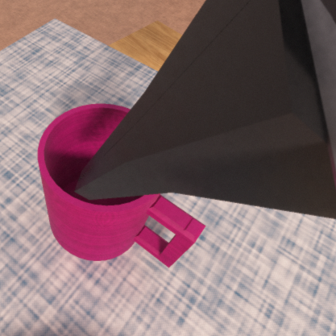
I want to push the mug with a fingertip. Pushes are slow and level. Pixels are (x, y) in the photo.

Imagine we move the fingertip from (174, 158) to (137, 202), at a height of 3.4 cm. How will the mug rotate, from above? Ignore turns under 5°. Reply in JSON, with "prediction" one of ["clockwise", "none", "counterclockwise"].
{"prediction": "clockwise"}
